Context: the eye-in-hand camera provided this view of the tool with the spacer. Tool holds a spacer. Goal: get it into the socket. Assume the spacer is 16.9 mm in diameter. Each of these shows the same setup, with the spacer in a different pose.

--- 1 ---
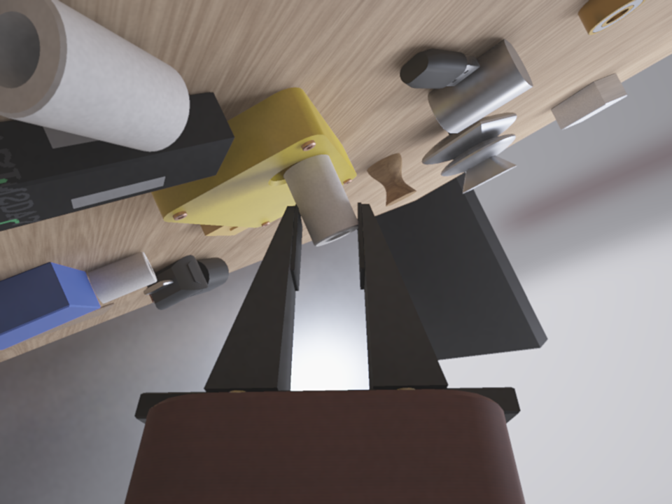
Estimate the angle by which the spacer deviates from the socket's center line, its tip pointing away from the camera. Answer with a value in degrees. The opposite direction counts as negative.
1.8
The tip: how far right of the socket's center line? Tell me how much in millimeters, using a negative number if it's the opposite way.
5
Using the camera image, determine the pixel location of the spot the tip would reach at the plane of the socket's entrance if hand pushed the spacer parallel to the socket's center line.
(306, 165)
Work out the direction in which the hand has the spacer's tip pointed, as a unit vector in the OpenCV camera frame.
[-0.41, -0.91, 0.08]

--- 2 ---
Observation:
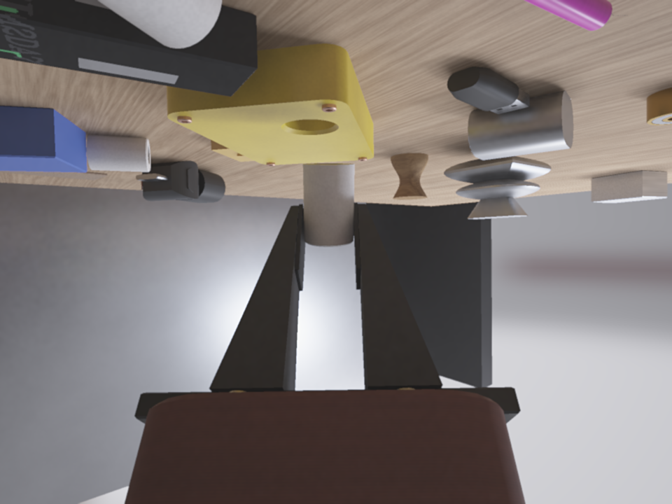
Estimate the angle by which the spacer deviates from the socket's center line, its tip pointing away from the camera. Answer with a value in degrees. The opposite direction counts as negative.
-12.6
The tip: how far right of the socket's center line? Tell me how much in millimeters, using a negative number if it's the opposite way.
6
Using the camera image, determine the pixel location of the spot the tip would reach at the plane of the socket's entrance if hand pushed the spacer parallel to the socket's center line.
(327, 122)
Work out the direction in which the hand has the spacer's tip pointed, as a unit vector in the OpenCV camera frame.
[0.00, -0.97, -0.25]

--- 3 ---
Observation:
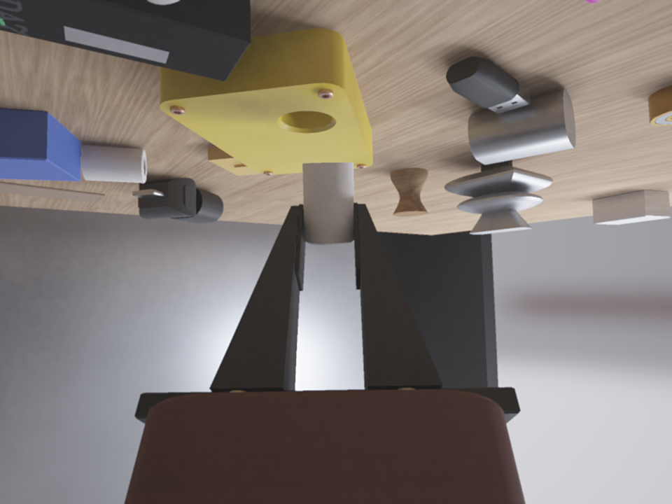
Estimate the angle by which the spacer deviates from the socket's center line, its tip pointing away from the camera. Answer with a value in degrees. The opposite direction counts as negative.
-14.1
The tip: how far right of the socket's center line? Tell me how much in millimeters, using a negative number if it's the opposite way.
7
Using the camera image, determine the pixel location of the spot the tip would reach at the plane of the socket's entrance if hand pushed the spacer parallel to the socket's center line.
(327, 121)
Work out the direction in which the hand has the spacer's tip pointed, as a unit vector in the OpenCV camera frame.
[-0.01, -0.98, -0.18]

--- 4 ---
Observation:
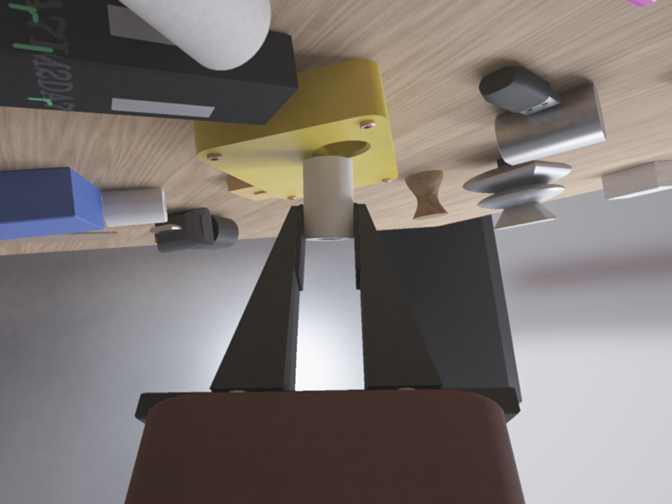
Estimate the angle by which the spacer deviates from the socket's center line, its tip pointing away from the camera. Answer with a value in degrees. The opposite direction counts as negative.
-0.8
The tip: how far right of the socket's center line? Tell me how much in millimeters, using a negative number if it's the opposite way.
-5
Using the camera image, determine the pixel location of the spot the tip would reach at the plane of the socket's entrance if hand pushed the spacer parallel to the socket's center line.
(326, 157)
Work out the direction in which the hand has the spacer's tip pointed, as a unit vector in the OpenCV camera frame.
[-0.02, -1.00, 0.03]

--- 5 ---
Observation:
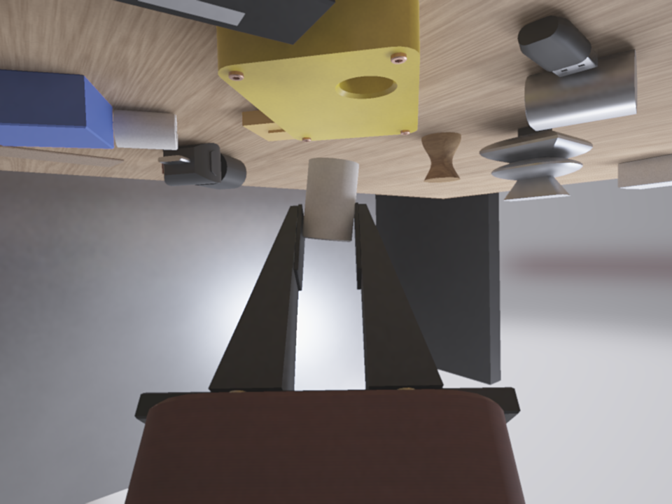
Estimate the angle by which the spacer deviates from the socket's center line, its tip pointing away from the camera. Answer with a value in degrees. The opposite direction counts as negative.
-0.5
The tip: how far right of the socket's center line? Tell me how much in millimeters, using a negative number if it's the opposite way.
-11
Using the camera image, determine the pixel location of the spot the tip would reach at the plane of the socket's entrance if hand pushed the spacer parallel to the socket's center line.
(332, 97)
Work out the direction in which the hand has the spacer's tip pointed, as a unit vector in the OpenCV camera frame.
[0.09, -0.99, -0.05]

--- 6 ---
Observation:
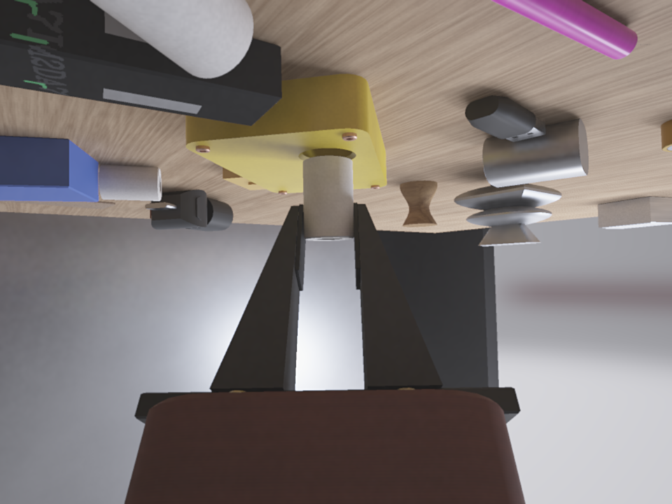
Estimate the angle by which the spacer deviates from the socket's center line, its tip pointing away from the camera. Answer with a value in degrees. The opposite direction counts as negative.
0.0
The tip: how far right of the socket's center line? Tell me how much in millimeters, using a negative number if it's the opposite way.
0
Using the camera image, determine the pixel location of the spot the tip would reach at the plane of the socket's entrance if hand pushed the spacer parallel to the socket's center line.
(327, 156)
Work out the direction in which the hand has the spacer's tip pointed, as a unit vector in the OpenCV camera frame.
[-0.02, -1.00, 0.03]

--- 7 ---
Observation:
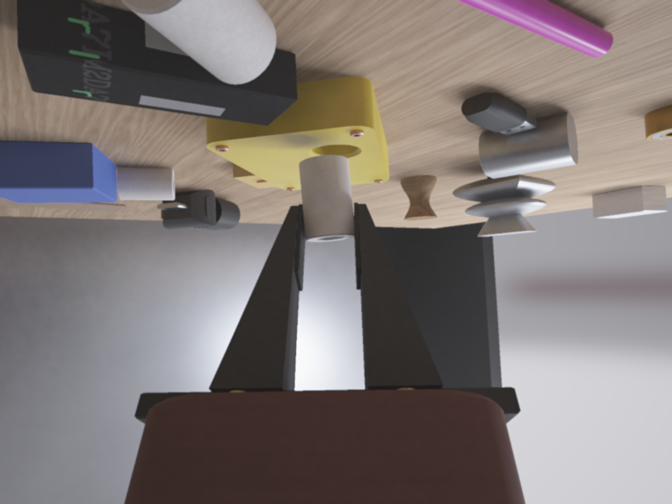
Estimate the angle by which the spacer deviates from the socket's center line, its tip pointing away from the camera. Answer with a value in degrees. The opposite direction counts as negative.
2.4
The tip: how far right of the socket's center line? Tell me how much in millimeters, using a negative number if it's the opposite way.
-4
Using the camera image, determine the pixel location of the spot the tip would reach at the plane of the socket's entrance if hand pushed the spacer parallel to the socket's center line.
(322, 144)
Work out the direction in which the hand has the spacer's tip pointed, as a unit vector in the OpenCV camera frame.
[-0.10, -0.99, 0.08]

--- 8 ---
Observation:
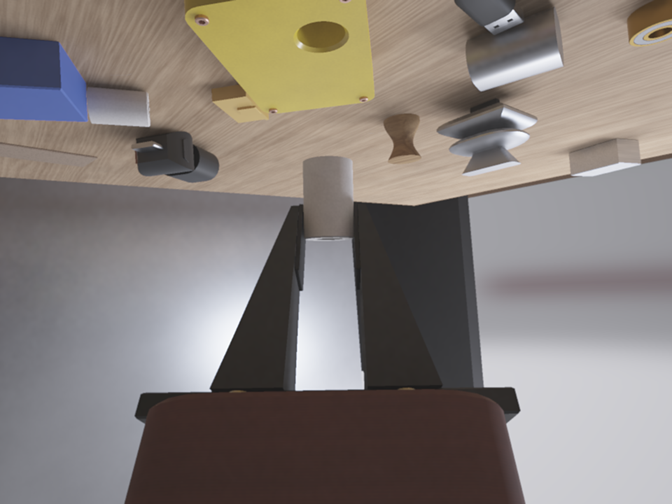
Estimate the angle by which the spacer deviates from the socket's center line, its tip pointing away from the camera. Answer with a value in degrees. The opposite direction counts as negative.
-0.1
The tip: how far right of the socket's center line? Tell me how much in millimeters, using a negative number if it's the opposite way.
-1
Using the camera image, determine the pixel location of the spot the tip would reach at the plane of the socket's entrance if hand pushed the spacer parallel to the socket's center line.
(318, 32)
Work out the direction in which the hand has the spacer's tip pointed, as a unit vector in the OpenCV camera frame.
[-0.02, -1.00, 0.03]
